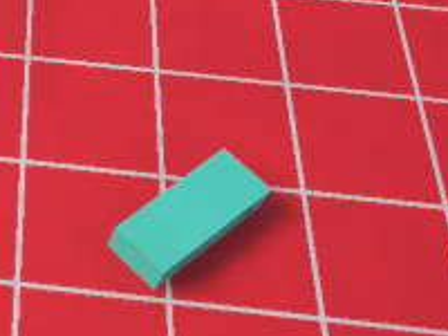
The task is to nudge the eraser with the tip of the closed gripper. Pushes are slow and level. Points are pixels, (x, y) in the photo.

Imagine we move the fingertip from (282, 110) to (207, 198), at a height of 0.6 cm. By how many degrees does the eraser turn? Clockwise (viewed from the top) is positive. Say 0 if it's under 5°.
0
